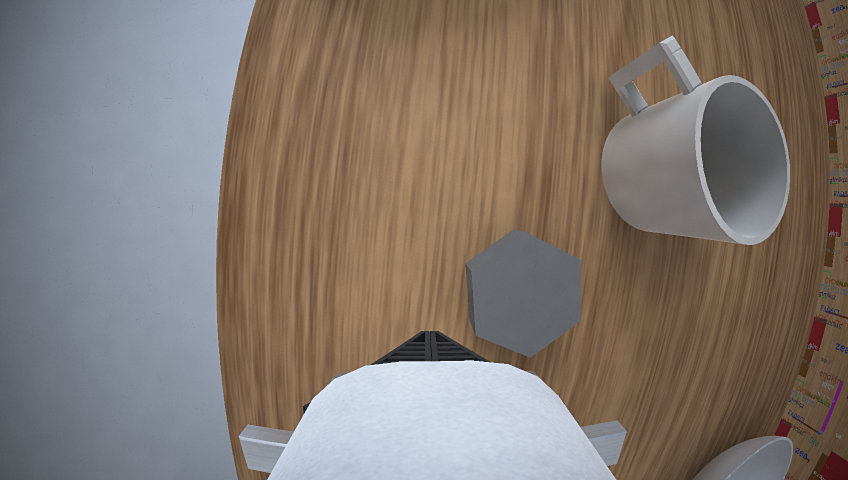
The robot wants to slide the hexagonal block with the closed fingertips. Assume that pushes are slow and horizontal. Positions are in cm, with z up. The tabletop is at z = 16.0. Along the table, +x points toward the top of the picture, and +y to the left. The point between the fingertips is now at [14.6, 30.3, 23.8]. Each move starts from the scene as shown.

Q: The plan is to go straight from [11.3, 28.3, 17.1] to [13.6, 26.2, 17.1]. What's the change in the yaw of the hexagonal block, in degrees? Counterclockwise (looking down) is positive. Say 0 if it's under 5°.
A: 0

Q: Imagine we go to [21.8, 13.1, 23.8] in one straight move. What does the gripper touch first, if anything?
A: The mug

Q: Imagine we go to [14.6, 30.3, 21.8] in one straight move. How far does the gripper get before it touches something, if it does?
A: All the way
